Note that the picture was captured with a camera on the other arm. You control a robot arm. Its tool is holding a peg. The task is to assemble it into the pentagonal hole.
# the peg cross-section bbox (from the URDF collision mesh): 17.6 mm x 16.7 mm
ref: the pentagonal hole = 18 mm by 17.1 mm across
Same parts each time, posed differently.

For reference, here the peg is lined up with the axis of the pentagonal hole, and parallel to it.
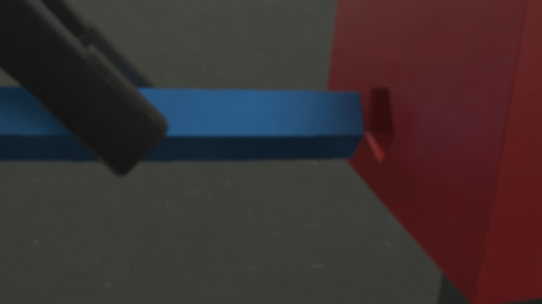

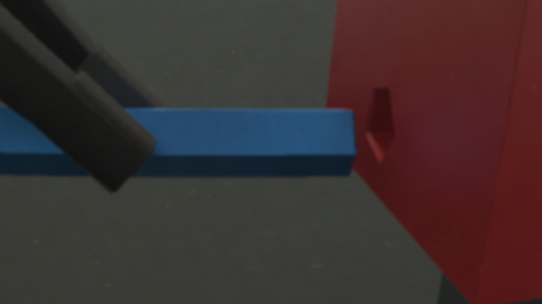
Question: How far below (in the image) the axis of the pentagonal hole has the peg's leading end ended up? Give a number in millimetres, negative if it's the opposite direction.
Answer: +4
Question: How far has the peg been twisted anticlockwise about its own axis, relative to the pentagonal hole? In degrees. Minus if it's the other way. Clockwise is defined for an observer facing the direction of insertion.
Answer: -1
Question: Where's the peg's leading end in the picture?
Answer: (350, 139)

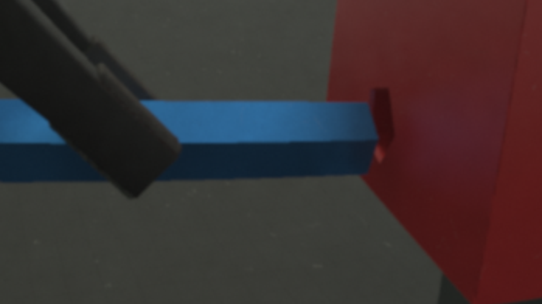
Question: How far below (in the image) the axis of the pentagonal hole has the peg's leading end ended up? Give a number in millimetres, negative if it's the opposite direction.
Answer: +4
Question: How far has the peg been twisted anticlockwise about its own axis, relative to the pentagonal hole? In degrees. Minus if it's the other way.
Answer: +18
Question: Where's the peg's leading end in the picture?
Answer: (364, 137)

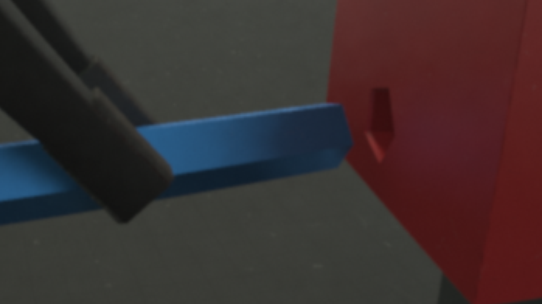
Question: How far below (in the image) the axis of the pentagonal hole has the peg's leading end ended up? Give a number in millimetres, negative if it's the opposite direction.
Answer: +3
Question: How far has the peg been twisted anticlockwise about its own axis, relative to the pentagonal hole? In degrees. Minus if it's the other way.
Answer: 0
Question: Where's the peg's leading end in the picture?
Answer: (335, 132)

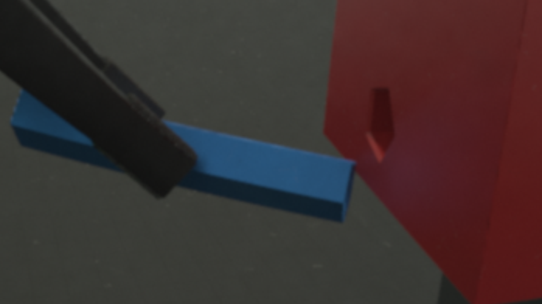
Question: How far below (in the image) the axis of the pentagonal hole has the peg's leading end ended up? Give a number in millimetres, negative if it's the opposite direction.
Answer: +18
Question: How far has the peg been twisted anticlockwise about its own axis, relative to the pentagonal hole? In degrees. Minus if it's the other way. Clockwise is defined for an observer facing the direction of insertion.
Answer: 0
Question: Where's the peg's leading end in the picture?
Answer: (350, 190)

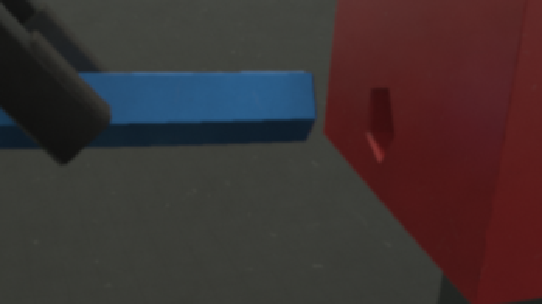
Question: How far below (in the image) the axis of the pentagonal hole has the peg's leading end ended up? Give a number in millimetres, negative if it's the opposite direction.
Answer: -4
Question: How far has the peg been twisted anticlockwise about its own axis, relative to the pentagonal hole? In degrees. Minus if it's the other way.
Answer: -3
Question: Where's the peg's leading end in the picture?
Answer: (307, 103)
